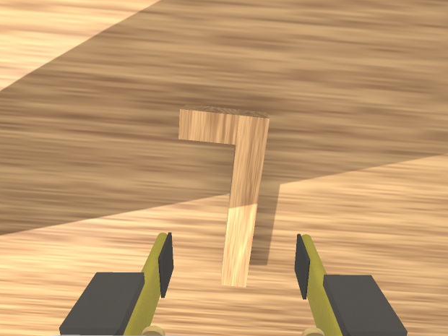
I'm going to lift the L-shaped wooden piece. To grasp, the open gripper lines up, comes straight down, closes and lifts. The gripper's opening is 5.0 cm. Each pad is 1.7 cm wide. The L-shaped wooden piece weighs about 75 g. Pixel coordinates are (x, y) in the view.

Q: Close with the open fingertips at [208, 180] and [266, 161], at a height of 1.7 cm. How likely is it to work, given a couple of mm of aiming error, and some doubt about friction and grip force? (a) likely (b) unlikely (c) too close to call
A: c
